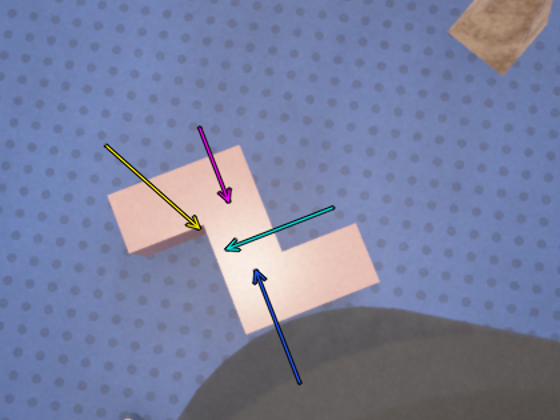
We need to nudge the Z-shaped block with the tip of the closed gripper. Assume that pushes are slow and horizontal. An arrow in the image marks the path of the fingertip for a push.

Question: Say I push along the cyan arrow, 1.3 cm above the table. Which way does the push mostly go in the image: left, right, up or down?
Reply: left

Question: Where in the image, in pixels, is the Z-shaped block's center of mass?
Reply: (243, 241)

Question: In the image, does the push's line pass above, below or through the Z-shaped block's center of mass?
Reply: Through it

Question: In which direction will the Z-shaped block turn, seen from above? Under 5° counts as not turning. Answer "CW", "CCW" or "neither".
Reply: neither
